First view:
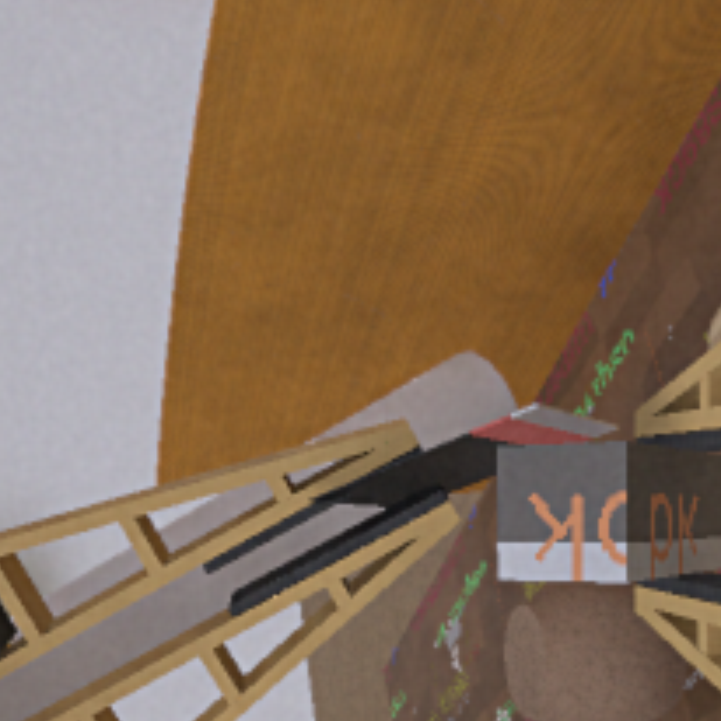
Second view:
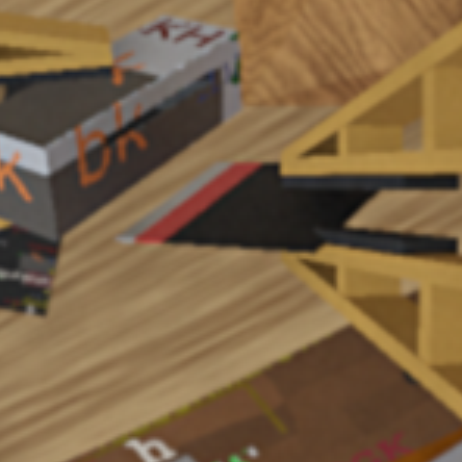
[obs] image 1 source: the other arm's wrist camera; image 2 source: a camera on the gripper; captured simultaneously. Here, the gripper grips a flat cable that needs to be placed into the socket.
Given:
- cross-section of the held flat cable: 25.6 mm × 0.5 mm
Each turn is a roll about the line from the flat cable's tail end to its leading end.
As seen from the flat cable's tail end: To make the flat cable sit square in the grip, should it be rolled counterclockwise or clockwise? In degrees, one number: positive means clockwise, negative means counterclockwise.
27.6
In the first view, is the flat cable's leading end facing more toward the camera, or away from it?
toward
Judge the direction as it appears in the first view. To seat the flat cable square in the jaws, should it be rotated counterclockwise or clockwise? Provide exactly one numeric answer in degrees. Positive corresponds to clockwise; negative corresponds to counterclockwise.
-27.6
